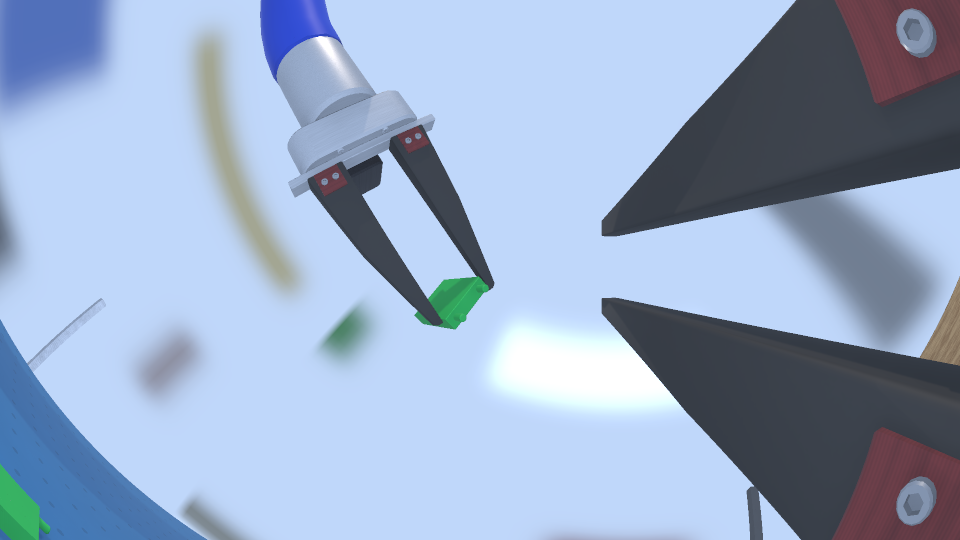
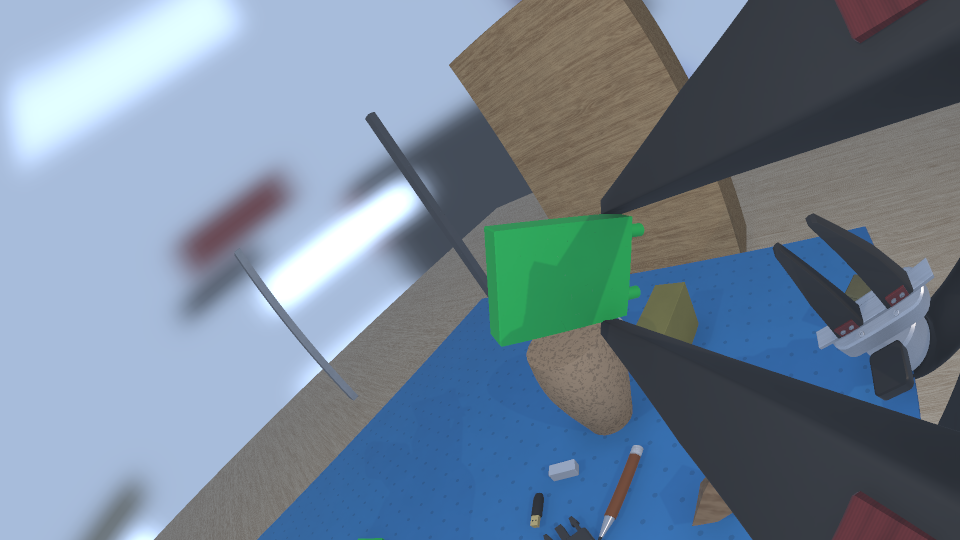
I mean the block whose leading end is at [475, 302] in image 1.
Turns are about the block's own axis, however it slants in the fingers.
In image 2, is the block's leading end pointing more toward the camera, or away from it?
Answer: Away
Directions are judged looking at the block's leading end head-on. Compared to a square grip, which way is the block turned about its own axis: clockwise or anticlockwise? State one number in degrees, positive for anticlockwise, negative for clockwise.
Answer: 15
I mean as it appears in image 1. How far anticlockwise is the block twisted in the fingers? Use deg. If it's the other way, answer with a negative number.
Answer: 15
